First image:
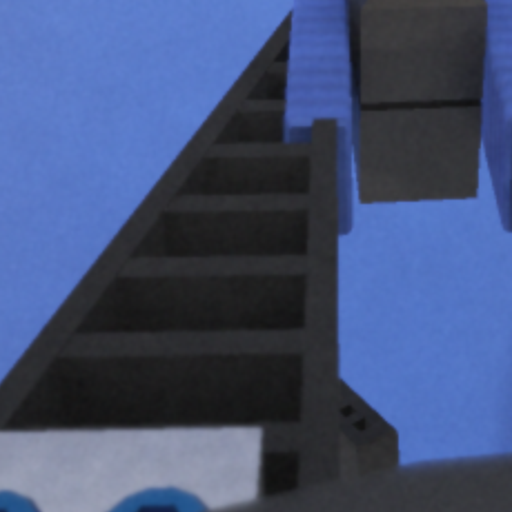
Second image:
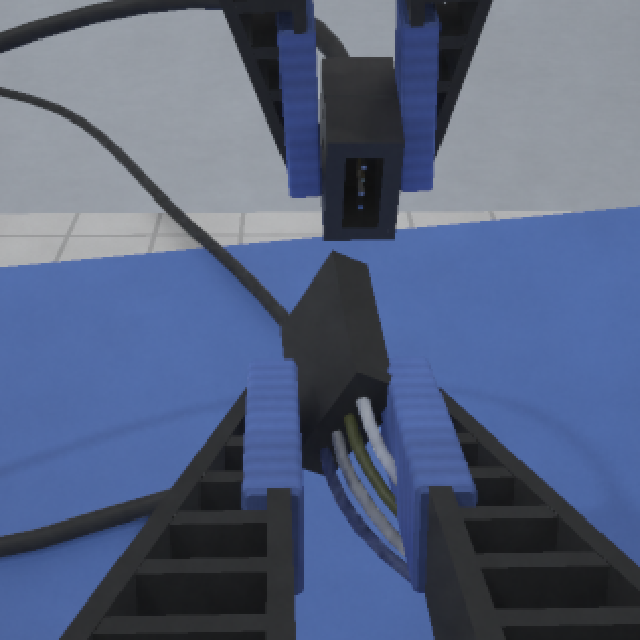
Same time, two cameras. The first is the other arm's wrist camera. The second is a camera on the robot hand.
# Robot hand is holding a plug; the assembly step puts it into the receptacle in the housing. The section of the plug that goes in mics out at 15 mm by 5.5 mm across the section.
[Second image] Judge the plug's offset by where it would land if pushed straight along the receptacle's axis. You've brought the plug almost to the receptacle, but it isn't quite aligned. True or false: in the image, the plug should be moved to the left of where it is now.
False
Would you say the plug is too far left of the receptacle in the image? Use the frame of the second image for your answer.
Yes
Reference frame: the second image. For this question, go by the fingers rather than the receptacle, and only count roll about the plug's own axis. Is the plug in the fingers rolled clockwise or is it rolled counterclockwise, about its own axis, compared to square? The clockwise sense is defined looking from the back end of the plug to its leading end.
clockwise
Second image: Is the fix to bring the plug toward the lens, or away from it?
Away from the lens, 9.4 mm.
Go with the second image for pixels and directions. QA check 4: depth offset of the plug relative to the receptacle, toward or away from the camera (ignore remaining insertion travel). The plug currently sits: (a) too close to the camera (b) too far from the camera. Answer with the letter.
a
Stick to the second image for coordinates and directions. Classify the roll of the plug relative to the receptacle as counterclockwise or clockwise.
clockwise
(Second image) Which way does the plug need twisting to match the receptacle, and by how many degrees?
Counterclockwise, 29°
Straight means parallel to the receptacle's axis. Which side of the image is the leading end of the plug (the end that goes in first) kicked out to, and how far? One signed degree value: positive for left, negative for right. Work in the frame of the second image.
4°
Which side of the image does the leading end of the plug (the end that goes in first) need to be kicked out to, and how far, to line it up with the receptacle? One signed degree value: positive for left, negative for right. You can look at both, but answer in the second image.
-4°
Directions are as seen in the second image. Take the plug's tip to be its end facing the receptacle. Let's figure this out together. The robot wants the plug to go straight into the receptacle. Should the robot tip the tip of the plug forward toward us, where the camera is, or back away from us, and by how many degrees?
Forward toward us, 11 degrees.
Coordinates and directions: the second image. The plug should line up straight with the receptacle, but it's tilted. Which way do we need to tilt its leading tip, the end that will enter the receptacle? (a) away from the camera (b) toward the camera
b
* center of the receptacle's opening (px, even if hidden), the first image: (406, 138)
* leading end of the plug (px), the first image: (340, 404)
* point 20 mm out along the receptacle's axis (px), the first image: (402, 278)
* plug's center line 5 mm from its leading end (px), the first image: (343, 441)
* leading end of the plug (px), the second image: (322, 295)
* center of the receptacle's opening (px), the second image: (362, 193)
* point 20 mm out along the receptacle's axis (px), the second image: (370, 282)
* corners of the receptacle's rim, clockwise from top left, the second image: (346, 158), (383, 158), (377, 227), (342, 227)
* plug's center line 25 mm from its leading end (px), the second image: (342, 420)
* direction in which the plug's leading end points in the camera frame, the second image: [-0.08, -0.58, 0.81]
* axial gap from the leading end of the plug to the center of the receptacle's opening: 30.3 mm
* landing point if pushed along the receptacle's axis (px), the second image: (315, 154)
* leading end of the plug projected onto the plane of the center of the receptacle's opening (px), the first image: (340, 190)
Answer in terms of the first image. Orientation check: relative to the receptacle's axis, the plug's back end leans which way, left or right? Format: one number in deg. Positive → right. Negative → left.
4
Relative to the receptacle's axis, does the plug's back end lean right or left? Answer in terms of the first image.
right
